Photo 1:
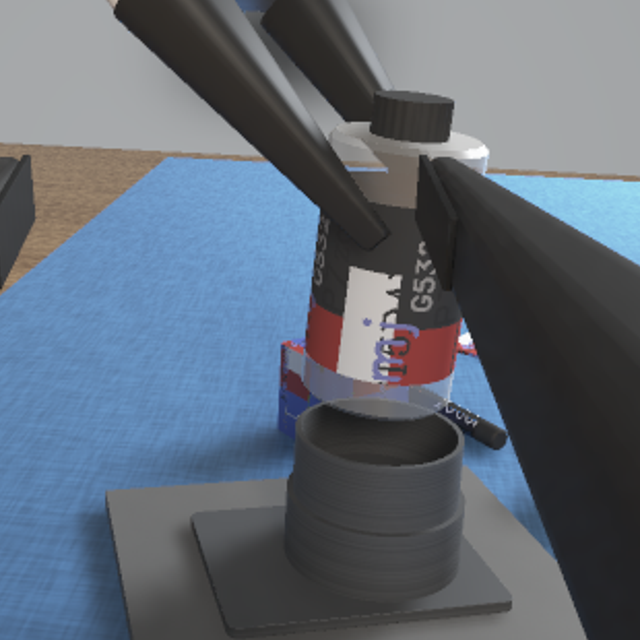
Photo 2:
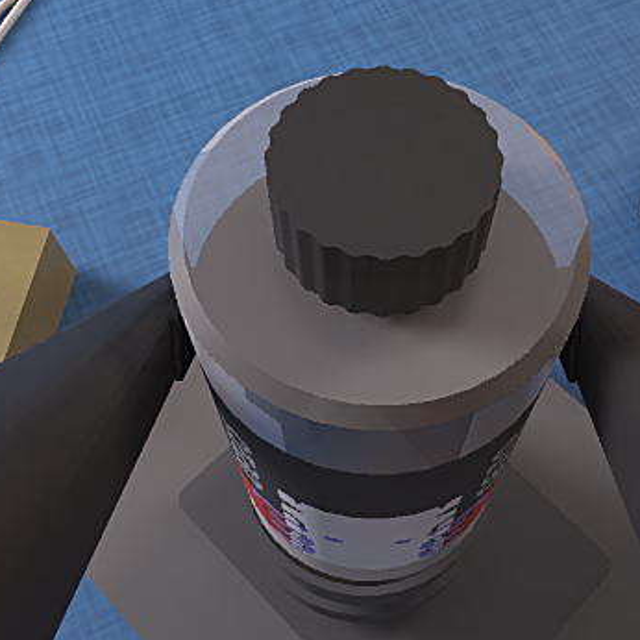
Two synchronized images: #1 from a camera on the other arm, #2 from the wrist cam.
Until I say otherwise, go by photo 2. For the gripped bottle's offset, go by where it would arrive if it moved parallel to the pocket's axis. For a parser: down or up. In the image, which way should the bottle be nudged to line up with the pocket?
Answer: up
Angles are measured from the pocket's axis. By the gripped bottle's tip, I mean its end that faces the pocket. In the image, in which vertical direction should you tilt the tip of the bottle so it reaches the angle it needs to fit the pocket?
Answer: Up
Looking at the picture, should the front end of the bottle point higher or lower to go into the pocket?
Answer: higher
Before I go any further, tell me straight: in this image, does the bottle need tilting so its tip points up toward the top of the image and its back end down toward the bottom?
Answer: Yes
